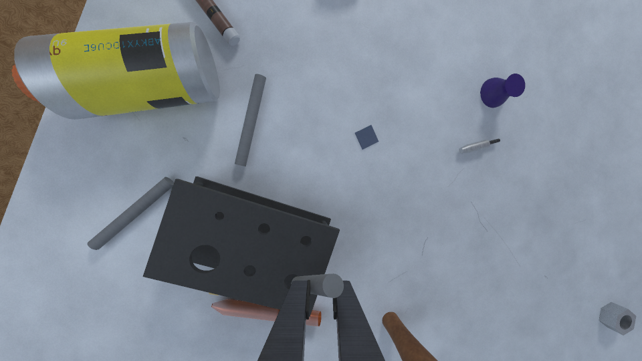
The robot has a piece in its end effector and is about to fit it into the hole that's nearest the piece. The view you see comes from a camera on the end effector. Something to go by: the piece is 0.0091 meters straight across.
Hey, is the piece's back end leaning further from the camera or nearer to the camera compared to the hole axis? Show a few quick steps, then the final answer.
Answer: Tip at [297, 283]
50 mm back along its center line: [317, 284]
If it were straight, that would be at [303, 336]
The difference has a component of 41.7 px nearer to the camera
At about 1.98 px/mm, that's 41.7 / 1.98 = 21.1 mm
Its back end leans asin(21.1 / 50) = 25° that way, so its tip points further from the camera
Answer: Nearer
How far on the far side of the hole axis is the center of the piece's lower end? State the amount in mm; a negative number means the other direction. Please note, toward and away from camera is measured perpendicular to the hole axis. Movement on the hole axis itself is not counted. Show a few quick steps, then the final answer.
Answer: Tip at [297, 283], hole at [292, 281]
Gap along the axis ≈ 9.8 mm
Pushed straight in, it lands at [297, 276]
Its miss has a component of 4.4 px nearer to the camera
Scale that way ≈ 1.34 px/mm
Offset = 4.4 / 1.34 = 3.3 mm
Answer: -3.3
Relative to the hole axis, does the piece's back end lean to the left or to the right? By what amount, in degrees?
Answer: Right, 10°
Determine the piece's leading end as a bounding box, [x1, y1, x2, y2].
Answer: [291, 276, 304, 290]
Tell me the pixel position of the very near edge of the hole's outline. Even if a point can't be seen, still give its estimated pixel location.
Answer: [291, 274]
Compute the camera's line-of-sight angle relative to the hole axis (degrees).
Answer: 27°
